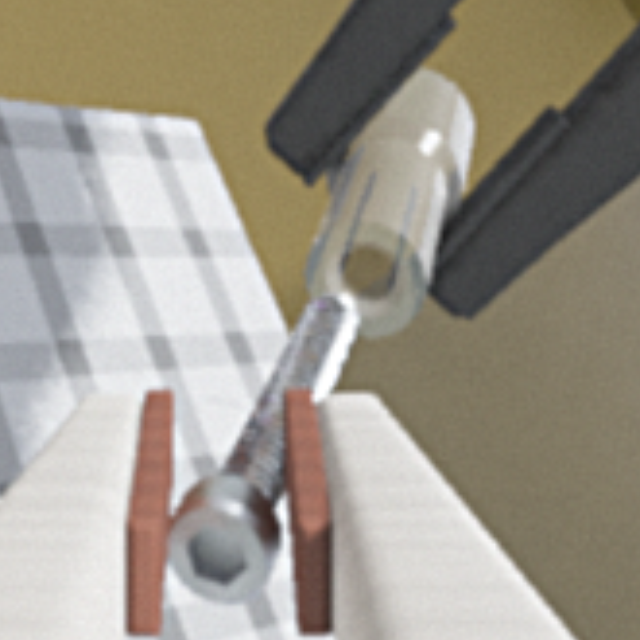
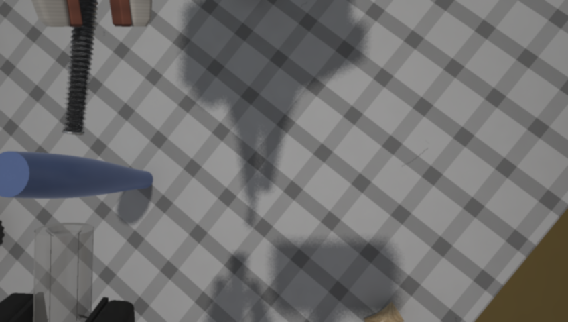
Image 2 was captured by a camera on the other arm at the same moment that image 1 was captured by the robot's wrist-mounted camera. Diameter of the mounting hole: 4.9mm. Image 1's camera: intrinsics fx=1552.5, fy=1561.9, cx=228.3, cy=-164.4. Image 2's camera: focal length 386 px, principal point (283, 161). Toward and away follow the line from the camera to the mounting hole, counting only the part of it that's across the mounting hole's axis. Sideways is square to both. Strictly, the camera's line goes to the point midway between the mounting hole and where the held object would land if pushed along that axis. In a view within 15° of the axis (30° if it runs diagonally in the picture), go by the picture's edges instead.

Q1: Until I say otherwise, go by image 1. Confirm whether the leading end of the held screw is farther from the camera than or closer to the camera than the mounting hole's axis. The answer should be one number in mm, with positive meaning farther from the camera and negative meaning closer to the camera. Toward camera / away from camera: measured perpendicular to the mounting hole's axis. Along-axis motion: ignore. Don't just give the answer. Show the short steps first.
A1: Image 1: leading end at (332, 317), mounting hole at (365, 279)
Image 2: leading end at (73, 133), mounting hole at (65, 229)
Let g be the gap along the axis, d the offset away from image 1's camera, and s the offset to the right in image 1
s ≈ -1.5 mm
In image 1 it looks 3.2 mm out along the axis: 0.44 g + 0.9 d + 0.01 s = 3.2
In image 2 it looks 17.1 mm out along the axis: 0.97 g + 0.26 d + 0.02 s = 17.1
Solving: g = 19.2 mm, d = -5.8 mm
Answer: -5.8
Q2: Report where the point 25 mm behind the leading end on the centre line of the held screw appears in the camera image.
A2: (240, 506)
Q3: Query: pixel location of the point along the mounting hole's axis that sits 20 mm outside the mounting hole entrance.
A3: (329, 400)
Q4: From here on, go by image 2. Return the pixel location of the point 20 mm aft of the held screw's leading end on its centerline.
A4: (84, 22)
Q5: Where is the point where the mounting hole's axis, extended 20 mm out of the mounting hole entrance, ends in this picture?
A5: (67, 128)
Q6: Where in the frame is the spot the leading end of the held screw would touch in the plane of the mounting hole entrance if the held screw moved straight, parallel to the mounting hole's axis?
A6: (71, 236)
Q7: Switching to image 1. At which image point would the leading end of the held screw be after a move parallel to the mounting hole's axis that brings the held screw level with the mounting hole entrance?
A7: (366, 212)
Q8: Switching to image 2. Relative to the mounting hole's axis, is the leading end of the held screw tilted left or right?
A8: left
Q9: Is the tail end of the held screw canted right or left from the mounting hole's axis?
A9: right
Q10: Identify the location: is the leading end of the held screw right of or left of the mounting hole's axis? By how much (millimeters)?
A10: right, 1.0 mm
